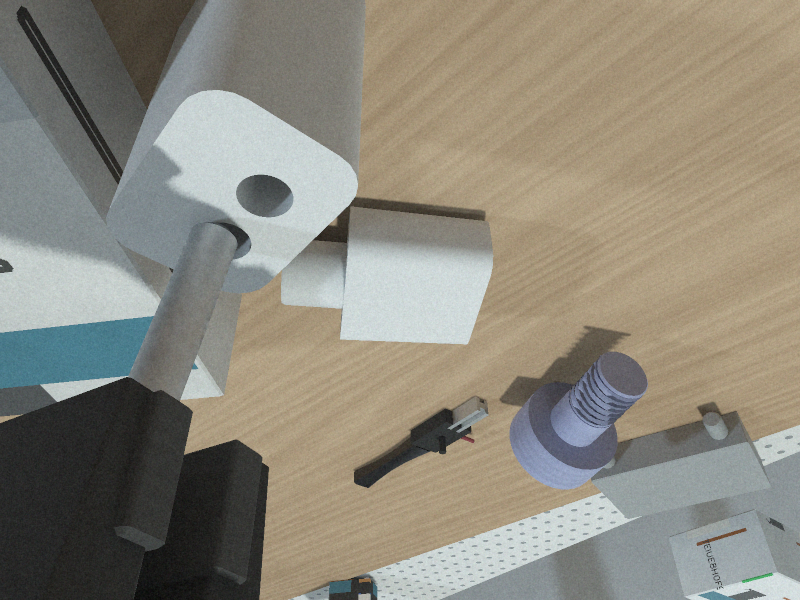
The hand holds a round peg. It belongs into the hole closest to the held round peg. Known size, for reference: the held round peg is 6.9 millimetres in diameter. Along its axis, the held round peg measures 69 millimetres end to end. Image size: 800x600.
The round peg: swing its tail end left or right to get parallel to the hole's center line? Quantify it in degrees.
7° right

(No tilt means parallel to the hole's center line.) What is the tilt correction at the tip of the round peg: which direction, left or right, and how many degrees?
Left, 7°

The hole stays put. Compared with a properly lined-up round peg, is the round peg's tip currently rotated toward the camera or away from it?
The tip is rotated 8° toward the camera.

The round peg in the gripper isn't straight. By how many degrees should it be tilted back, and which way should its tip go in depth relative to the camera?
8°, tip away from the camera

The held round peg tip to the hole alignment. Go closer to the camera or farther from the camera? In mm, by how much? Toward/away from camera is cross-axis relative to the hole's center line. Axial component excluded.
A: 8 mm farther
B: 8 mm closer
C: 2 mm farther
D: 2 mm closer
C

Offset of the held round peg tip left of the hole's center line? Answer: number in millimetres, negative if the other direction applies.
1

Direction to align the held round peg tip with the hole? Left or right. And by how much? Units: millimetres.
1 mm right
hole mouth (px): (224, 241)
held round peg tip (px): (216, 232)
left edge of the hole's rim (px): (197, 235)
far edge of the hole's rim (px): (220, 258)
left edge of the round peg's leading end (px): (201, 227)
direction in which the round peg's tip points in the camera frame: [0.16, -0.81, 0.57]
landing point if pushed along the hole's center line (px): (217, 229)
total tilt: 11°
